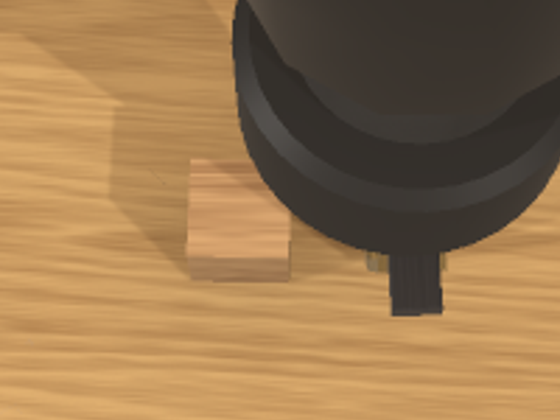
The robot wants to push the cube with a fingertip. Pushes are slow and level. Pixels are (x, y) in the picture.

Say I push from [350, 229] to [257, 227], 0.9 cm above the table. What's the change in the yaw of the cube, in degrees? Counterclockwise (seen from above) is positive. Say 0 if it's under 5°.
0
